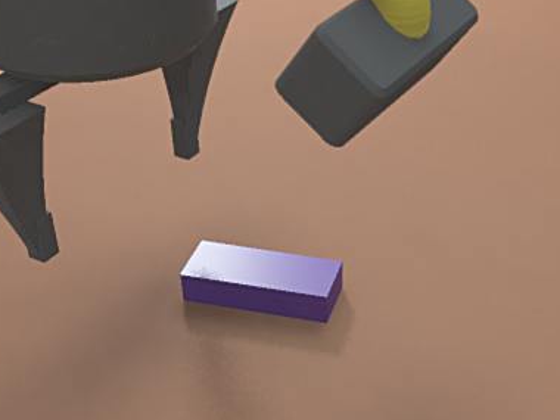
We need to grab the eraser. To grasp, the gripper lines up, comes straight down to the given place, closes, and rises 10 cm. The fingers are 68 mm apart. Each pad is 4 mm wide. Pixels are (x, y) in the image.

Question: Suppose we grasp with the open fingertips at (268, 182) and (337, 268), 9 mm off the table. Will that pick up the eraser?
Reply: No
